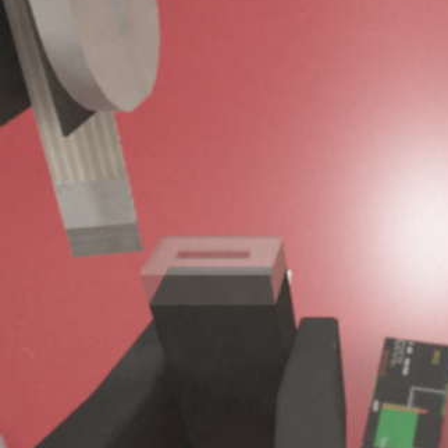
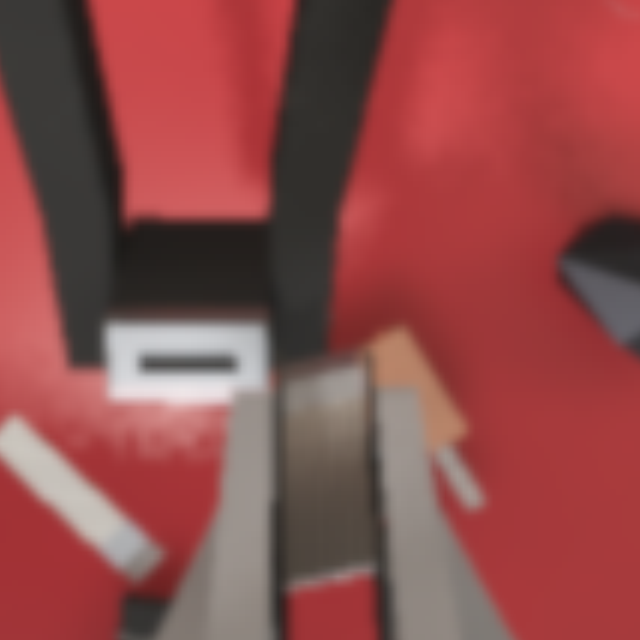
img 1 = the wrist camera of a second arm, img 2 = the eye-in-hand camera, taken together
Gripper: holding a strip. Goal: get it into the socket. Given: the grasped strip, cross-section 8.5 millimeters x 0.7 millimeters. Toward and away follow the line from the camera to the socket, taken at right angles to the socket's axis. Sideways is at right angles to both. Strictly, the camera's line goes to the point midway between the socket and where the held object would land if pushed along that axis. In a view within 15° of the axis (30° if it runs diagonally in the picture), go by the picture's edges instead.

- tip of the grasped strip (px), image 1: (108, 252)
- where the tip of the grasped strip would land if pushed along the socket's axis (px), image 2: (320, 359)
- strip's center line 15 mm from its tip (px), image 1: (81, 140)
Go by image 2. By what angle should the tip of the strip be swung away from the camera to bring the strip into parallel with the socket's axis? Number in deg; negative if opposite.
7
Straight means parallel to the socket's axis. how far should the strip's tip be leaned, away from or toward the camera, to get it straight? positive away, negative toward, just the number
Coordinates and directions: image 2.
+7°
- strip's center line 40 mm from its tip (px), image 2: (327, 570)
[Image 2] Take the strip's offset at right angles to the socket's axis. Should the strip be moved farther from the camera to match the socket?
Yes
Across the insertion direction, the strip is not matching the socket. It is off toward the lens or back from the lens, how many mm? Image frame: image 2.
Toward the lens, 1.3 mm.
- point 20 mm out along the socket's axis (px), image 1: (179, 106)
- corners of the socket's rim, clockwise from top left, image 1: (178, 249), (251, 249), (248, 256), (174, 256)
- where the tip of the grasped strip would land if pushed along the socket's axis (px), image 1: (109, 254)
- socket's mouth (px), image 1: (213, 253)
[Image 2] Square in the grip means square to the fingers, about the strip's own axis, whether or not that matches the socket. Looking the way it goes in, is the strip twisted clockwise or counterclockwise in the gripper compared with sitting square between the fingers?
It's twisted counterclockwise in the gripper.
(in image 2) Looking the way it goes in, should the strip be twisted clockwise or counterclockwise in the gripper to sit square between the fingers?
It should be twisted clockwise in the gripper.
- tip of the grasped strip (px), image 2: (320, 360)
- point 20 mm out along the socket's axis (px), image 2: (178, 437)
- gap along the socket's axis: 0.3 mm
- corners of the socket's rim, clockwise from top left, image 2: (139, 355), (234, 355), (235, 372), (140, 371)
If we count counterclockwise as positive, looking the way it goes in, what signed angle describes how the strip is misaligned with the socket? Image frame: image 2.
15°
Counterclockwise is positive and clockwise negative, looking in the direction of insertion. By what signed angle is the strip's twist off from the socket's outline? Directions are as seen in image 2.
+15°
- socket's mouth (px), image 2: (187, 363)
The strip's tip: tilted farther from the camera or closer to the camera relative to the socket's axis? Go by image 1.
closer
